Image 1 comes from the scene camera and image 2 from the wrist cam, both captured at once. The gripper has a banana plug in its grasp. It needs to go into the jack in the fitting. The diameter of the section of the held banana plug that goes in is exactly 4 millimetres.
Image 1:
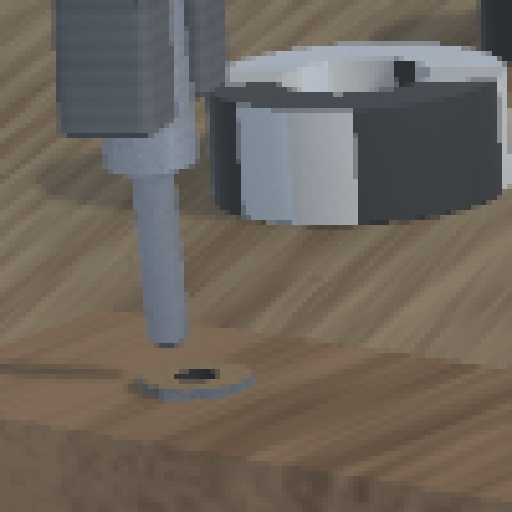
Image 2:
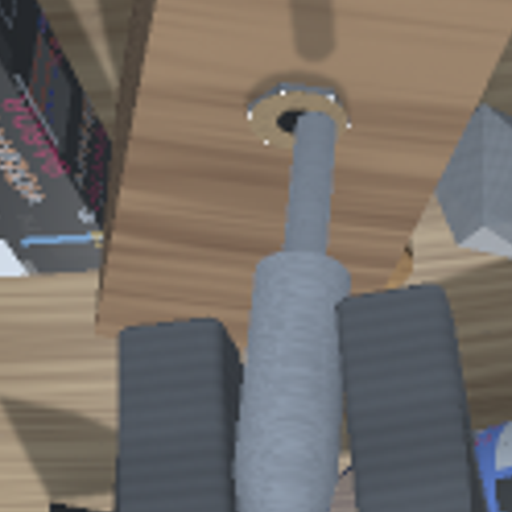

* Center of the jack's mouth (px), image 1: (196, 375)
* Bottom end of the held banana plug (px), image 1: (169, 342)
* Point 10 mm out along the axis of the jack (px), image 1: (189, 271)
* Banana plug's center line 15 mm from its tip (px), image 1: (154, 191)
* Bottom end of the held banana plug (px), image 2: (317, 119)
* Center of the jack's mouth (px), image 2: (298, 121)
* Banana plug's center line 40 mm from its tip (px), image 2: (283, 496)
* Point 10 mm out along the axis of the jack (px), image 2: (298, 202)
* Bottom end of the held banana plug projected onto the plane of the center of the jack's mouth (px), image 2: (316, 100)
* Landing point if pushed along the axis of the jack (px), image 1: (170, 367)
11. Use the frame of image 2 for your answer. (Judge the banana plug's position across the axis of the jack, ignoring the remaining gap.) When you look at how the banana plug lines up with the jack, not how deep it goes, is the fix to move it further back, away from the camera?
Yes
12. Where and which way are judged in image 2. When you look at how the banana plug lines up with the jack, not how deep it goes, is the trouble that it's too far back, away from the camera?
No
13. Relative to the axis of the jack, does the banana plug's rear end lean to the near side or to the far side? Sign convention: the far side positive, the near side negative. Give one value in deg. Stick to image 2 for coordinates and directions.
1
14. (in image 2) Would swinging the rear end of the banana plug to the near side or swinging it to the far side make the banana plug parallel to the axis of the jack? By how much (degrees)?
Near side, 1°
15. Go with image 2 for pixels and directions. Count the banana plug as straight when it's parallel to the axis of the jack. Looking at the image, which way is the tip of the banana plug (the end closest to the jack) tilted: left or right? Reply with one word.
right
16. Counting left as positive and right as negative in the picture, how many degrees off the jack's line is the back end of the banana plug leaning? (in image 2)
5°
